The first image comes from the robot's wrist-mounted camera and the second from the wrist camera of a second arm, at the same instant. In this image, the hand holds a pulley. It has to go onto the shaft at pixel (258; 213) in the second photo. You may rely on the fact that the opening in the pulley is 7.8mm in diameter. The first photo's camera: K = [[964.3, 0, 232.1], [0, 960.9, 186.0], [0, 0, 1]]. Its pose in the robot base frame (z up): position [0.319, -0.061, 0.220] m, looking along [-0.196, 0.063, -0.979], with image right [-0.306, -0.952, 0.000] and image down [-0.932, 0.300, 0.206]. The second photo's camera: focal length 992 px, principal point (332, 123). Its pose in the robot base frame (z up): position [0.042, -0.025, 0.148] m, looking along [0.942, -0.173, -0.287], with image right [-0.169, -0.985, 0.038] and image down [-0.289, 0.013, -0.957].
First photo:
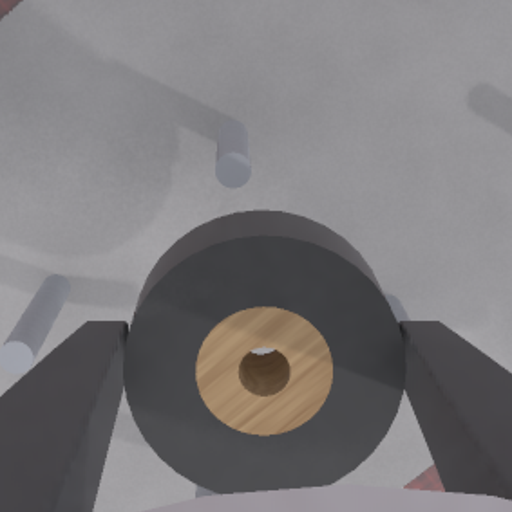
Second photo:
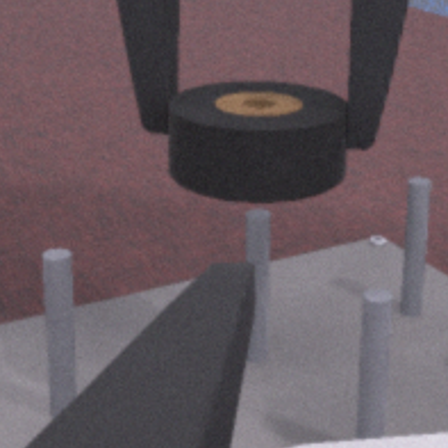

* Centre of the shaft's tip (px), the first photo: (233, 170)
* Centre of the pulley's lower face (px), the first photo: (261, 331)
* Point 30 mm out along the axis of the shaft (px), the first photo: (233, 208)
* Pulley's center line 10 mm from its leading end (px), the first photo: (263, 354)
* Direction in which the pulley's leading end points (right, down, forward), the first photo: [0.00, -0.21, 0.98]
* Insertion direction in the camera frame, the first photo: [0.00, -0.21, 0.98]
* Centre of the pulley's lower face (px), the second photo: (258, 172)
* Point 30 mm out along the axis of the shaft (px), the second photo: (260, 104)
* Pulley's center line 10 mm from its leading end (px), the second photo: (258, 131)
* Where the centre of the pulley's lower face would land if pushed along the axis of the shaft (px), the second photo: (256, 250)
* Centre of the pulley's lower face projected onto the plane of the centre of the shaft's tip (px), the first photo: (258, 293)
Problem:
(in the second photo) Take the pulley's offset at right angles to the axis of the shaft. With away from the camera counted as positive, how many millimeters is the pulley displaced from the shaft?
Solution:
-23.8 mm
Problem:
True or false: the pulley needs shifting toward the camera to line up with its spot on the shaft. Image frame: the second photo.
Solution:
False
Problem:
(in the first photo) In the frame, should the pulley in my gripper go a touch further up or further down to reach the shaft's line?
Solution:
up
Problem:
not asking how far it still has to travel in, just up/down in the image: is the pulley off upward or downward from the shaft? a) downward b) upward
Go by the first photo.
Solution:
a
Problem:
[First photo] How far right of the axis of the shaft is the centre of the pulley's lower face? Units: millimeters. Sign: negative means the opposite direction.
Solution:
4.6
